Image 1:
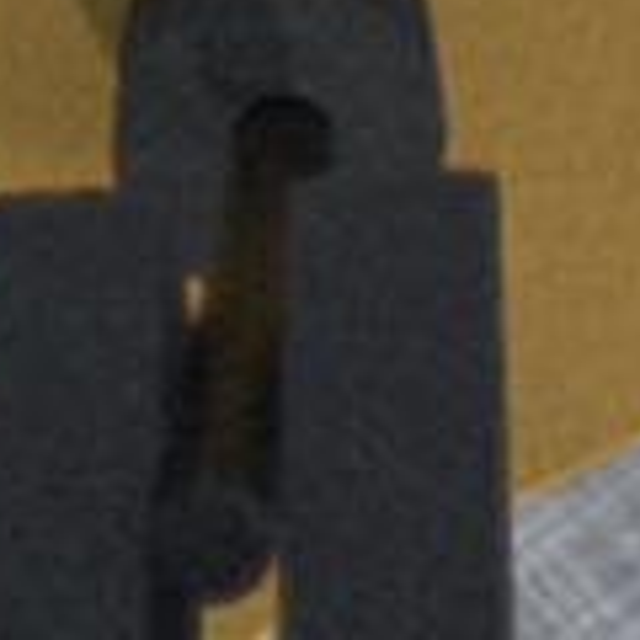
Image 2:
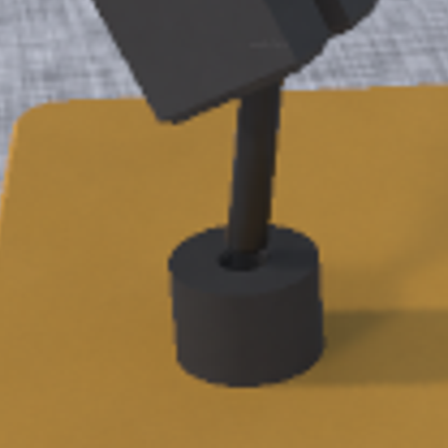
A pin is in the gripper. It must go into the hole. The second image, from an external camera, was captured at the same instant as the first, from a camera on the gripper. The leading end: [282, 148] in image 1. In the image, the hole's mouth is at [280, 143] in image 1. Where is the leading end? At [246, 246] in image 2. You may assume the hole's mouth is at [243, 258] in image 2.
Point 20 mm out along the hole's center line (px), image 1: [286, 378]
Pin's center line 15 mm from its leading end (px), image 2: [259, 111]
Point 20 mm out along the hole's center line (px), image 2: [230, 76]
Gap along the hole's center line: 1 mm
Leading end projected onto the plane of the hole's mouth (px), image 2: [247, 259]
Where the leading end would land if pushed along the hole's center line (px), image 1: [282, 133]

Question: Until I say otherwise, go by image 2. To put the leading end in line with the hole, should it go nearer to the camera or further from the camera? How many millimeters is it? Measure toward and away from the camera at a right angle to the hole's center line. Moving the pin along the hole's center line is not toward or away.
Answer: 0 mm

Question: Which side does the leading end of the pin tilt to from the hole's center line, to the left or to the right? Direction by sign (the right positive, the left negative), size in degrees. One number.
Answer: -8

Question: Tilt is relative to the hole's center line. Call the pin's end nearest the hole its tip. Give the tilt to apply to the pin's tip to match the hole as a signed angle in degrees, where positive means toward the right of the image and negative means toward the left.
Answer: +8°

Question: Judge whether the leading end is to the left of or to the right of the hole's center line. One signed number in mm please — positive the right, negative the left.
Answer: 0
